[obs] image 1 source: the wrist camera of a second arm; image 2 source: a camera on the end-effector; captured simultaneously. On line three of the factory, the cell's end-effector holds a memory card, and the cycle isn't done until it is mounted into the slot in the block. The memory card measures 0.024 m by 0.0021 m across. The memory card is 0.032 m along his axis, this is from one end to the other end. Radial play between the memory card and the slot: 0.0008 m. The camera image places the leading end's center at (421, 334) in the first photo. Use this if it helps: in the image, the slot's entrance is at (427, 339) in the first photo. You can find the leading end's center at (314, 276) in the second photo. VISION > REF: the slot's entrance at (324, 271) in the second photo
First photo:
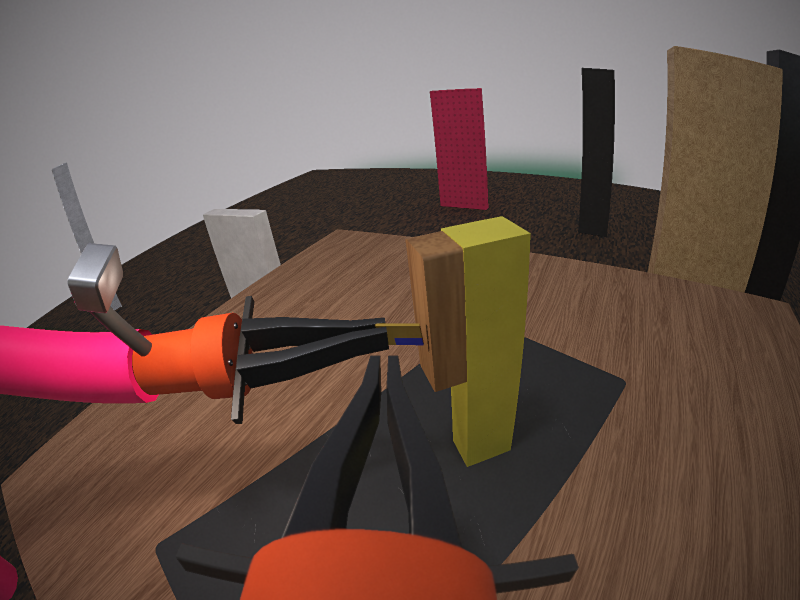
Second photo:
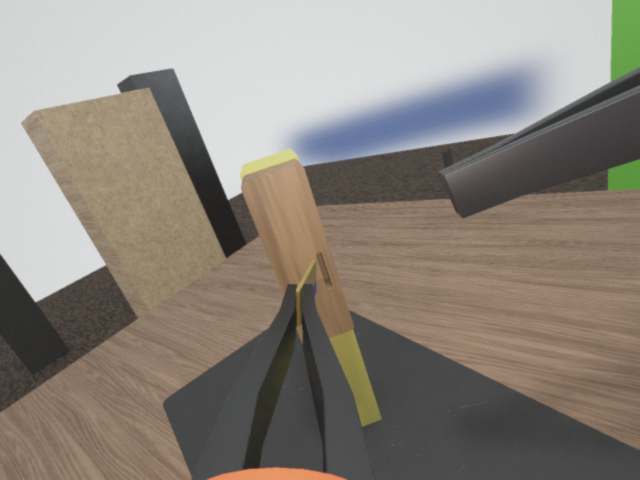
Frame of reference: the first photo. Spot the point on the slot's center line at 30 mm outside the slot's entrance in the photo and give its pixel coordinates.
(387, 350)

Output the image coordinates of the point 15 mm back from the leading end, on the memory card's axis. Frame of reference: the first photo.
(401, 334)

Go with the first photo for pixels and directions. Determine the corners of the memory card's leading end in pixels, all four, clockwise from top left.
(419, 323), (423, 342), (423, 345), (419, 326)

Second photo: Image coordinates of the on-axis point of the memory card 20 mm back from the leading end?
(304, 295)

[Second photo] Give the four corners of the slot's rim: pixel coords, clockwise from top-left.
(315, 254), (321, 252), (332, 287), (327, 289)

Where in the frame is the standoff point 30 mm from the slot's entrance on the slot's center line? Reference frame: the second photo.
(334, 294)

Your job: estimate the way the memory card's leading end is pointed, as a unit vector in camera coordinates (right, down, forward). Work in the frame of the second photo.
[0.27, -0.45, 0.85]

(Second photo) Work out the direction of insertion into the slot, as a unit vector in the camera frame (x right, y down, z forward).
[-0.16, -0.33, 0.93]

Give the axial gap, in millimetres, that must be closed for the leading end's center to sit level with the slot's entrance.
2 mm

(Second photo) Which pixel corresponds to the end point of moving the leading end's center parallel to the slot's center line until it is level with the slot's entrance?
(314, 274)

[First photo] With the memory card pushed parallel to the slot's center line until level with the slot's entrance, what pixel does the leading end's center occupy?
(424, 334)

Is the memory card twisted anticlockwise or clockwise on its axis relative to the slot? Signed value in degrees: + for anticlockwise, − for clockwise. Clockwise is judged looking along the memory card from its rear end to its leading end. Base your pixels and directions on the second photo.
-17

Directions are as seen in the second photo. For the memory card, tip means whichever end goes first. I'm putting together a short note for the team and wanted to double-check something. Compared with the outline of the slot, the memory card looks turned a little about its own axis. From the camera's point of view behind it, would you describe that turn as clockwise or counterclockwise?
Clockwise

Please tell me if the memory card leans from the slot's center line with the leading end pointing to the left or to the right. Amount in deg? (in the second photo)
Right, 26 degrees

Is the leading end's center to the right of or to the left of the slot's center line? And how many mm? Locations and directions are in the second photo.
Left, 7 mm

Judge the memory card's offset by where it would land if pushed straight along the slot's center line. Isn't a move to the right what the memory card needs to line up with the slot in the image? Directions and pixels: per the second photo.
Yes
